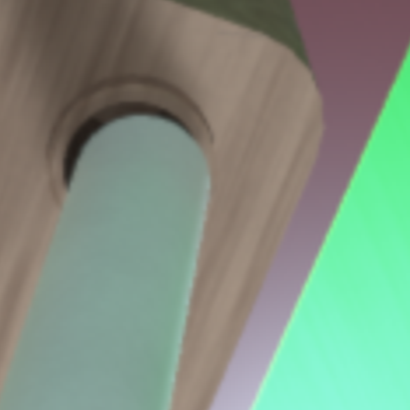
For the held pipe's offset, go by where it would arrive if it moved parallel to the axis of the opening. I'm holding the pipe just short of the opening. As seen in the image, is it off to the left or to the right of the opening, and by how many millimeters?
To the right, 0.7 mm
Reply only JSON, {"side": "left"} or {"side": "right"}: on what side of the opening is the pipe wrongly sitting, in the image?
{"side": "right"}
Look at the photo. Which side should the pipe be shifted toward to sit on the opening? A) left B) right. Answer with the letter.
A
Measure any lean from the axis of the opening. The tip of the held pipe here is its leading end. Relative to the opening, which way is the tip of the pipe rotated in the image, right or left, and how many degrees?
Right, 6.7 degrees
